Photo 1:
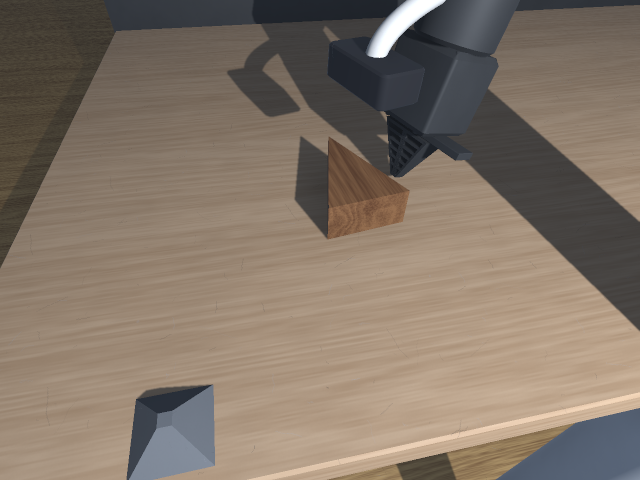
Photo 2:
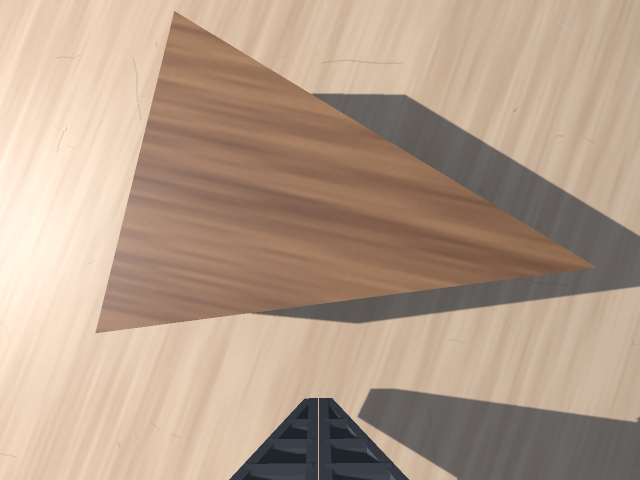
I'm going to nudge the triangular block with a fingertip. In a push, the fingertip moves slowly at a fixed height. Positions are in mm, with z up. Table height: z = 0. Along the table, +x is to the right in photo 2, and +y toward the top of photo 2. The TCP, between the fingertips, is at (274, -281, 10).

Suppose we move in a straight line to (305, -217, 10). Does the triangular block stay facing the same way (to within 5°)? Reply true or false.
false
